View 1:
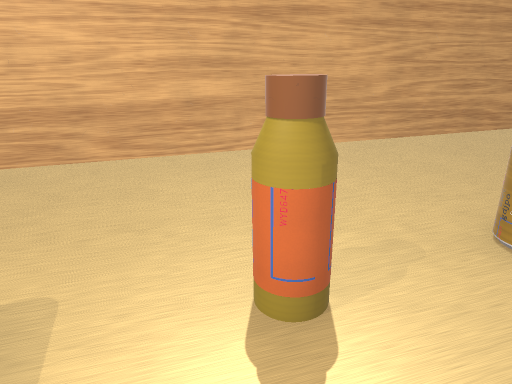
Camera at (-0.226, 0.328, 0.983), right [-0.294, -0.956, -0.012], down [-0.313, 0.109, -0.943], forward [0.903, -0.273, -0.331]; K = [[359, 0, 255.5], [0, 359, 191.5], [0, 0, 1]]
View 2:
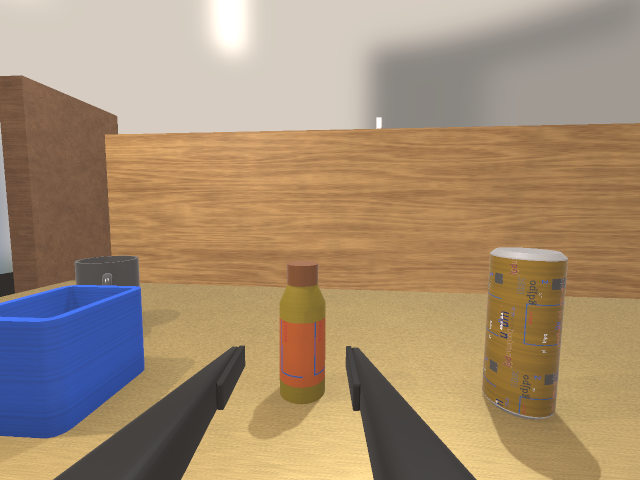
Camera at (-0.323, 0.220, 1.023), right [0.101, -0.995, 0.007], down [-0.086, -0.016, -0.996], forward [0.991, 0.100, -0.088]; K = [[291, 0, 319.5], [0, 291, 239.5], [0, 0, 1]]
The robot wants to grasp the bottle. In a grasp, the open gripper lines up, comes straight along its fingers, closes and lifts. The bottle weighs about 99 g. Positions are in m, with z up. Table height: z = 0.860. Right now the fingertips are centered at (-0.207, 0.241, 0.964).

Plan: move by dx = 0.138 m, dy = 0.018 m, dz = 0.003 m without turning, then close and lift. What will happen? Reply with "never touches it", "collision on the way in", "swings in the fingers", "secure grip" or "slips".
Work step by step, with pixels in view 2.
Open fingertips: (280, 277) and (328, 278)
Their height above the table: 0.106 m
Way in: clear.
The fingers overlap it by 0.012 m from their tips.
Width at the pads: 0.026 m
Once gripped, the pads press on it about 10° from head-on.
Weight: about 99 g
Center of mass: (302, 335)
The pads can hold that.
Answer: secure grip

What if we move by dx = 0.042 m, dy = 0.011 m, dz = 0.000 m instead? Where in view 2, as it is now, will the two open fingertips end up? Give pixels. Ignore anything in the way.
(252, 318) and (326, 318)

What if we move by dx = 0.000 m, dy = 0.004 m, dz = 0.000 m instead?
(235, 353) and (335, 354)

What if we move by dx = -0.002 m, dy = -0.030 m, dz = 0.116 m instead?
(317, 57) and (432, 58)

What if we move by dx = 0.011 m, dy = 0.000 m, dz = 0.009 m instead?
(253, 326) and (346, 326)

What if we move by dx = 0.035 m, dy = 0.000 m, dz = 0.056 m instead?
(267, 219) and (348, 219)

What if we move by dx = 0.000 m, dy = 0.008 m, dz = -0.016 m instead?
(227, 391) and (326, 392)

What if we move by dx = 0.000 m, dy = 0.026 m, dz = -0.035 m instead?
(188, 428) and (284, 429)
